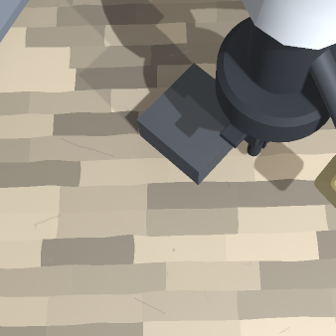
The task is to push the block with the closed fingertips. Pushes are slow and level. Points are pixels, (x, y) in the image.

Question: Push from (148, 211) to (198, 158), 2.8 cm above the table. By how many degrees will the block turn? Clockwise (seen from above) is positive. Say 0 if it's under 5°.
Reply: -18
